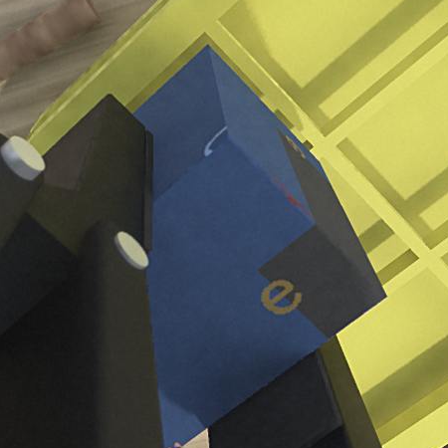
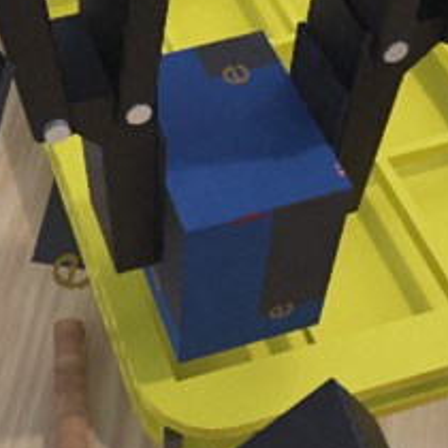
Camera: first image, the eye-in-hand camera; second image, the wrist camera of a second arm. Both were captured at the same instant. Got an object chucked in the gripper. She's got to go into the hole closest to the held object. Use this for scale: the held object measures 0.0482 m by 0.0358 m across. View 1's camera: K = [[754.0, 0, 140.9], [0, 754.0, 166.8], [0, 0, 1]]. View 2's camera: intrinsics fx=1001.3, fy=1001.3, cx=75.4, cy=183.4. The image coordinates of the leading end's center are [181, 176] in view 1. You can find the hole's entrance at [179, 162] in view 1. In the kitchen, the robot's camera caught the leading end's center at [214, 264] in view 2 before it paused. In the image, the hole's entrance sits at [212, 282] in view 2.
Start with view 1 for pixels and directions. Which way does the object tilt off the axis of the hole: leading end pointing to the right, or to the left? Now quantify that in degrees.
right, 1°
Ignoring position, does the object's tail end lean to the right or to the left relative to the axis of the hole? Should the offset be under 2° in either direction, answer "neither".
neither
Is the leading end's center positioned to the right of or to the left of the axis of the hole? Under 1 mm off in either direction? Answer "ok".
ok
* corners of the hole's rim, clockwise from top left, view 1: [48, 177], [204, 31], [314, 146], [158, 276]
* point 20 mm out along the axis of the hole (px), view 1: [182, 198]
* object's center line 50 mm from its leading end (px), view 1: [187, 299]
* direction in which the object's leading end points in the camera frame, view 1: [0.03, -0.38, 0.92]
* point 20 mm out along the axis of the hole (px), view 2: [216, 238]
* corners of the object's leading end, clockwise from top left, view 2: [119, 209], [245, 177], [318, 325], [178, 364]
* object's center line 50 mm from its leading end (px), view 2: [225, 138]
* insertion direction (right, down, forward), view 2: [0.05, 0.62, 0.78]
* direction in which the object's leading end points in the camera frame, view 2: [0.06, 0.61, 0.79]
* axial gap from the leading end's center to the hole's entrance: 8.1 mm
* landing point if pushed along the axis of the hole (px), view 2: [212, 281]
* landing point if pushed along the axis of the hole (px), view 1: [180, 162]
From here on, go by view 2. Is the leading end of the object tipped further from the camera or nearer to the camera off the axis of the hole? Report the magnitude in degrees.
0°
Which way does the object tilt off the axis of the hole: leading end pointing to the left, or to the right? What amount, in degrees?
0°
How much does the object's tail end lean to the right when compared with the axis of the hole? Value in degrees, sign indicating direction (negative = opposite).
0
